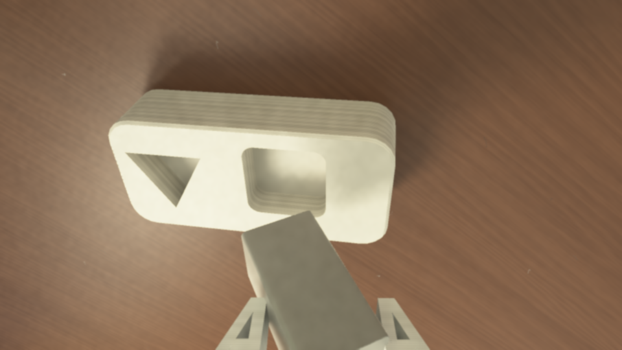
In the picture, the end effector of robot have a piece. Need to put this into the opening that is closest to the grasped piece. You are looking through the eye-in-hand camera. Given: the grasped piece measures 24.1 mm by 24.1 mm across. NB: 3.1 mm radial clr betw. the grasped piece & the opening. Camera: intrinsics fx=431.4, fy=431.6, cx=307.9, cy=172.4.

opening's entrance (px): (284, 184)
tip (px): (278, 244)
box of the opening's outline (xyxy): [239, 146, 326, 218]
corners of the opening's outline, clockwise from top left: (239, 146), (326, 153), (325, 218), (248, 211)
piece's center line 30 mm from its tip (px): (316, 318)
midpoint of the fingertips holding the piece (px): (322, 307)
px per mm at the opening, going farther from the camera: 2.1
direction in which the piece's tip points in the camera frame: [-0.41, -0.60, 0.69]
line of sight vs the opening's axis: 40.5°
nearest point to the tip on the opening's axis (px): (271, 224)
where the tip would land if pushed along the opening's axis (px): (291, 203)

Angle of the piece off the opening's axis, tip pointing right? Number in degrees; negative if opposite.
-33.2

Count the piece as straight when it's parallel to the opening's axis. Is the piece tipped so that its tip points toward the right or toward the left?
Its tip points toward the left.

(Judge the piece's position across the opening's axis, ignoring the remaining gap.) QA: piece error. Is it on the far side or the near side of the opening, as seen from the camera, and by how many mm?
Far side, 8 mm

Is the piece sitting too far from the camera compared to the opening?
Yes

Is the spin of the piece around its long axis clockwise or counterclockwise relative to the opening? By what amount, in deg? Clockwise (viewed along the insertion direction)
counterclockwise, 0.2°
